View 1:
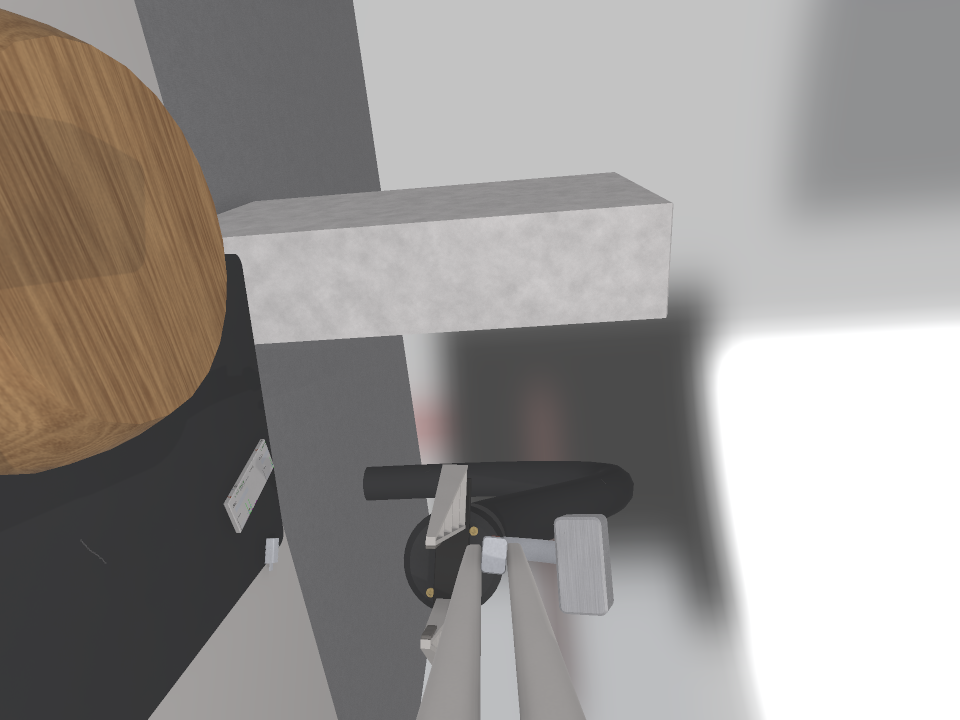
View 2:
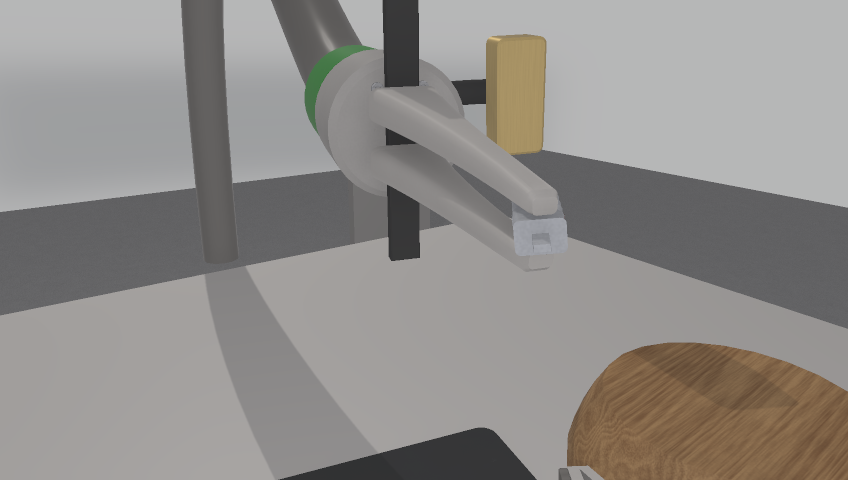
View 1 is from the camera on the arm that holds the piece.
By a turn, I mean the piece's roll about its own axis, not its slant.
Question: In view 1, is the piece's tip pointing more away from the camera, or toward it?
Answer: Away
